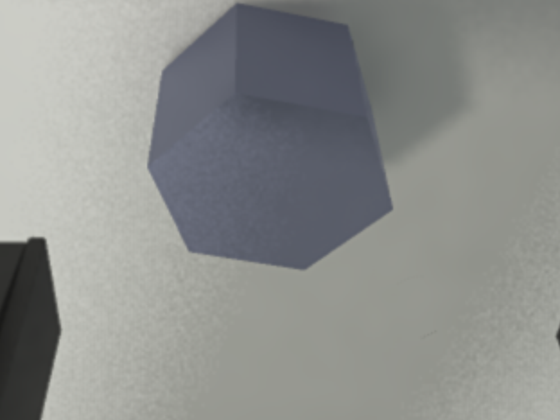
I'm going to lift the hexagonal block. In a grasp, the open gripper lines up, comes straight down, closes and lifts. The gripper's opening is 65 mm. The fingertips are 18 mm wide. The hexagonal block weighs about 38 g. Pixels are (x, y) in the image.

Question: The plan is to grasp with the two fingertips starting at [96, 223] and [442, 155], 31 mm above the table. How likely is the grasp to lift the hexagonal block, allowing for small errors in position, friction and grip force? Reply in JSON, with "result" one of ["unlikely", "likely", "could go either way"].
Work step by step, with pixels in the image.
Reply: Way in: clear.
Between the pads: nothing. They close 2 mm short of it.
Answer: {"result": "unlikely"}
